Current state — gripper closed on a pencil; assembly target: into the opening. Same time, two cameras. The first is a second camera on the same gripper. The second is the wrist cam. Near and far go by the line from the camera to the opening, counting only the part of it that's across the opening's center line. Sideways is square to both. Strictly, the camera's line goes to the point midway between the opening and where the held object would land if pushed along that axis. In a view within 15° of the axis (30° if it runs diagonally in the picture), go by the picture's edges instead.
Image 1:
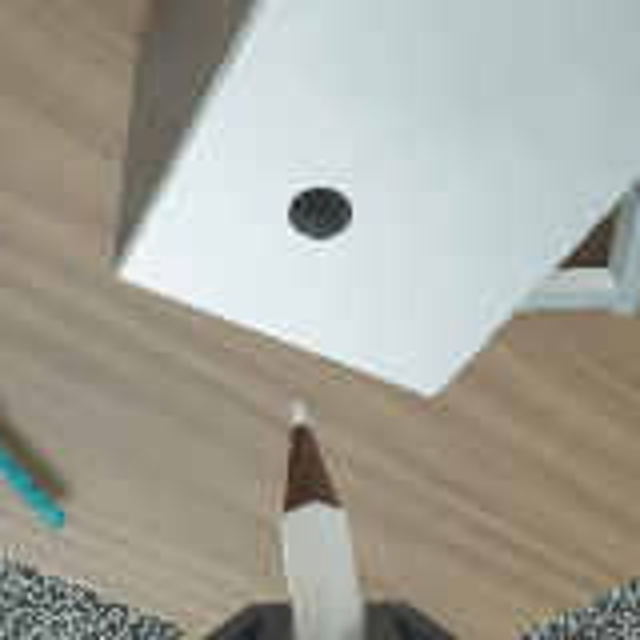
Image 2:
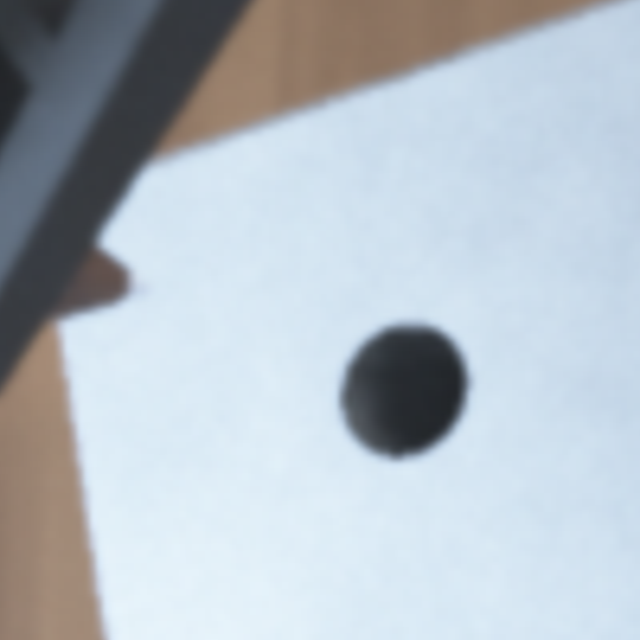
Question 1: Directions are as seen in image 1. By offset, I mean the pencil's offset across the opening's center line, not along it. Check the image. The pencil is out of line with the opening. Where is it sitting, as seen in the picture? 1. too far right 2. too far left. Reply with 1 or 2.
2
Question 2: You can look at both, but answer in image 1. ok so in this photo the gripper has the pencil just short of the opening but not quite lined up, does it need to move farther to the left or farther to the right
farther to the right
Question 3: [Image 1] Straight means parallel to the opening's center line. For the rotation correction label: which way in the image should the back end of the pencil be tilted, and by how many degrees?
Left, 6.0°
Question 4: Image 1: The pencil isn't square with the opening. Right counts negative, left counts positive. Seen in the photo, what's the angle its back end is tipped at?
-6.0°
